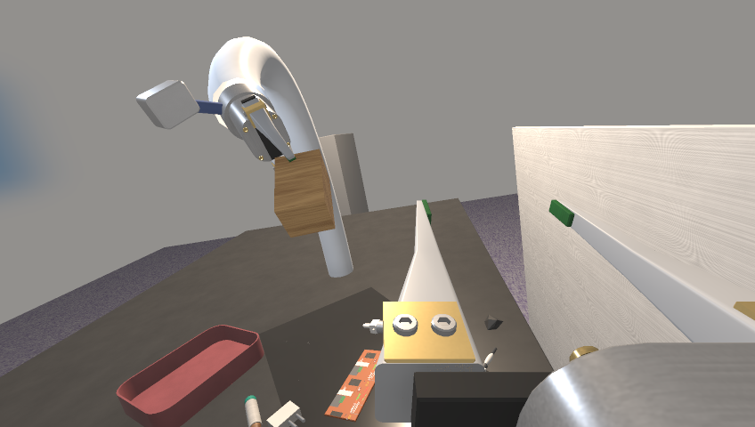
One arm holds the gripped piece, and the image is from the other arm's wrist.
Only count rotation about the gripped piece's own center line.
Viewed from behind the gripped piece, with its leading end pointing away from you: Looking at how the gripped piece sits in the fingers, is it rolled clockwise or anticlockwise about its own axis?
Anticlockwise
